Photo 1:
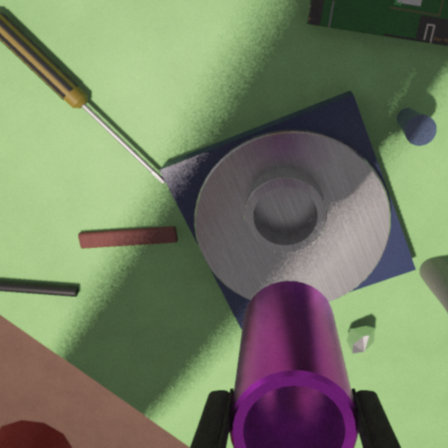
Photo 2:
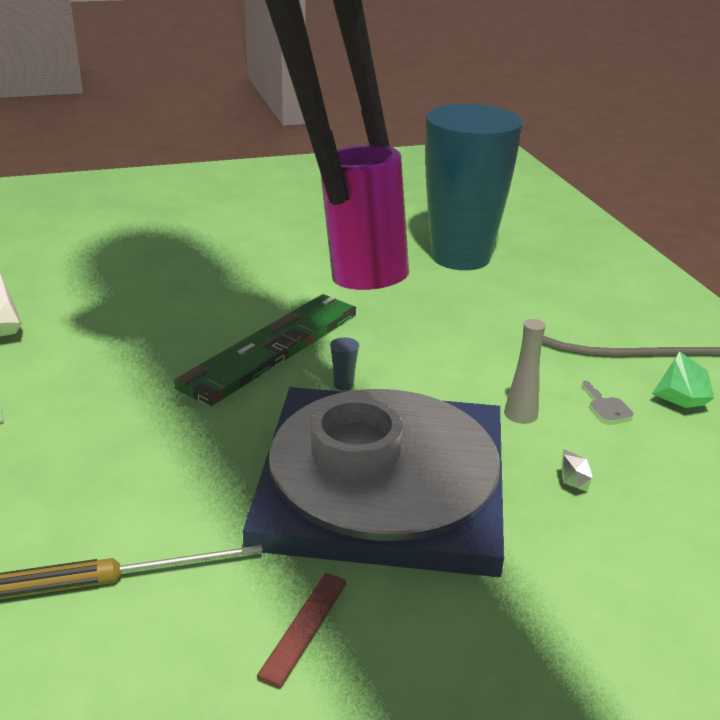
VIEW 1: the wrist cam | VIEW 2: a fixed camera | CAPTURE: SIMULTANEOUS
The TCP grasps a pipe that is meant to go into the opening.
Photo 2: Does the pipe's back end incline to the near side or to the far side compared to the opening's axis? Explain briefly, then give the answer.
If it were straight, the pipe would be seen about 63° from end-on
It's seen about 67° from end-on
Its back end leans 67 - 63 = 4° to the far side, so its leading end points to the near side
So: far side
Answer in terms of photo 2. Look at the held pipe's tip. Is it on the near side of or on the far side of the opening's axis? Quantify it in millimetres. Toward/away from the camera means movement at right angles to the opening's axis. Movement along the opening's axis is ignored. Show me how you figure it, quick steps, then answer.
Photo 2: leading end at (370, 274), opening at (356, 422)
Photo 1: leading end at (288, 323), opening at (285, 216)
Let g be the gap along the axis, d the offset away from photo 2's camera, and s the offset to the right in photo 2
s ≈ 4.3 mm
In photo 2 it looks 70.8 mm out along the axis: 0.81 g + 0.59 d = 70.8
In photo 1 it looks 0.5 mm across the axis (right is positive): 0.9 d + 0.44 s = 0.5
Solving: g = 88.5 mm, d = -1.5 mm
So: 1.5 mm to the near side
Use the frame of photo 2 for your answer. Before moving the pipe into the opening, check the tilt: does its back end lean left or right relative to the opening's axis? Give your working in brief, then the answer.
Leading end at (370, 274)
50 mm back along its center line: (361, 171)
If it were straight, that would be at (374, 173)
The difference has a component of 13.4 px left
At about 2.23 px/mm, that's 13.4 / 2.23 = 6.0 mm
Its back end leans asin(6.0 / 50) = 7° that way, so its leading end points right
So: left
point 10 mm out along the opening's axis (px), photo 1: (285, 224)
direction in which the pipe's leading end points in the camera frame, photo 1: [-0.01, -0.17, 0.98]
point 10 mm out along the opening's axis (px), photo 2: (357, 407)
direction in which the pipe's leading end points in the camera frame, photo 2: [0.09, 0.88, 0.47]
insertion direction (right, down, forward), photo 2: [-0.03, 0.84, 0.53]
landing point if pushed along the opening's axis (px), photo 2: (364, 424)
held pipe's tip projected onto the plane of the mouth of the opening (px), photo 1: (286, 223)
